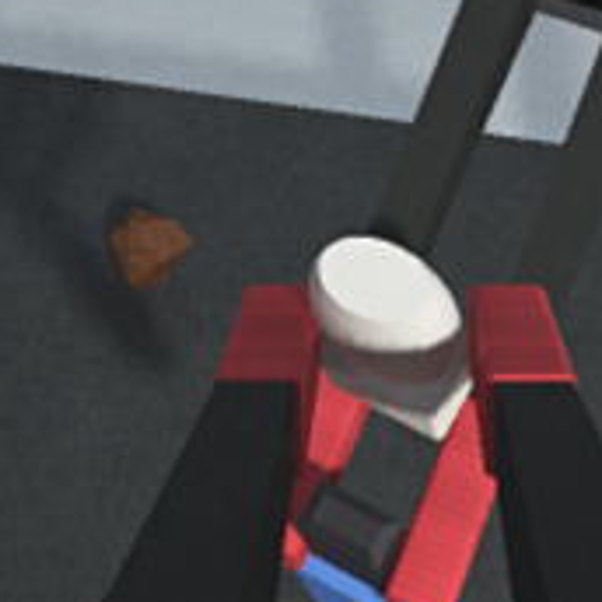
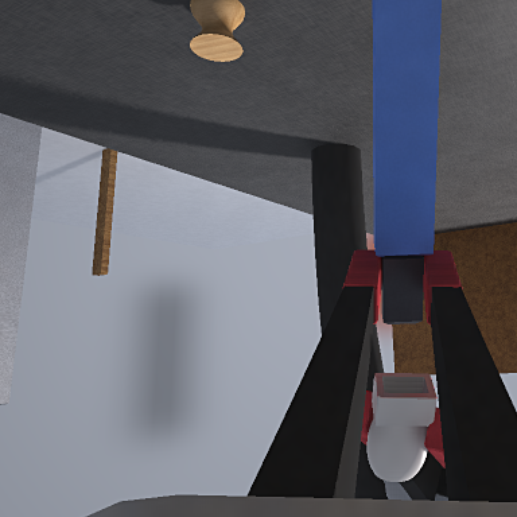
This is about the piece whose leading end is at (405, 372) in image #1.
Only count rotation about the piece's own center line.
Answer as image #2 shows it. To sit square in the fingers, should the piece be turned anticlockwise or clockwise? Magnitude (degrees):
clockwise, 30°

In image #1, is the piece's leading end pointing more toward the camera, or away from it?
away

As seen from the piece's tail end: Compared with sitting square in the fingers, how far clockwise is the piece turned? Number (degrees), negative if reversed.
30

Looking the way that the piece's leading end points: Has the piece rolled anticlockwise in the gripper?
no
